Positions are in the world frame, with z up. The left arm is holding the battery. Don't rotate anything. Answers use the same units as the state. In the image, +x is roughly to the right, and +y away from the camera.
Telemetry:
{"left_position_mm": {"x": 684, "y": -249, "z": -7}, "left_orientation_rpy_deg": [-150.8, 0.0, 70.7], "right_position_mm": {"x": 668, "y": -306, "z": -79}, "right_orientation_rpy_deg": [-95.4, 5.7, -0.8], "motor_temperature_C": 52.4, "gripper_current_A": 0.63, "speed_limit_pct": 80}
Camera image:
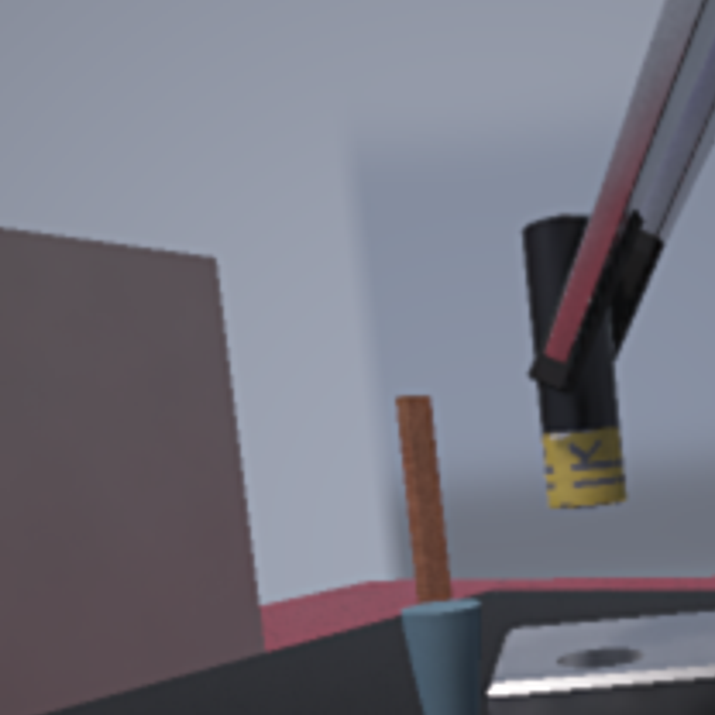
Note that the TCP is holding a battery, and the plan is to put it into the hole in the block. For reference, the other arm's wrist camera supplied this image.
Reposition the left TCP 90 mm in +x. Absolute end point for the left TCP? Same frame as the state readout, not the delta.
{"x": 774, "y": -249, "z": -7}
